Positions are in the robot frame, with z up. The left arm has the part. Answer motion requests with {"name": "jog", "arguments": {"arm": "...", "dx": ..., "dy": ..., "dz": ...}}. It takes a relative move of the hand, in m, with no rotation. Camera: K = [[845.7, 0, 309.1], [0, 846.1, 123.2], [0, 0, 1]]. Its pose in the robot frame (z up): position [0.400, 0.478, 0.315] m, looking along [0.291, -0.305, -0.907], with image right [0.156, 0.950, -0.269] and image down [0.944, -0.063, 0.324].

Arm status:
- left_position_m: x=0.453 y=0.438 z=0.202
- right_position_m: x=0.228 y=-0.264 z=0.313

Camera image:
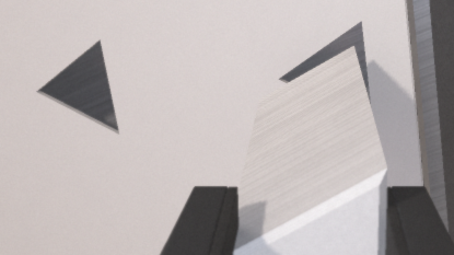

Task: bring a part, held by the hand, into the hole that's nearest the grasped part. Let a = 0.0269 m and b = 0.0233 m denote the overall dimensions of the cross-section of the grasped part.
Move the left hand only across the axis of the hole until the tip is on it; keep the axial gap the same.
{"name": "jog", "arguments": {"arm": "left", "dx": -0.003, "dy": 0.002, "dz": 0.000}}
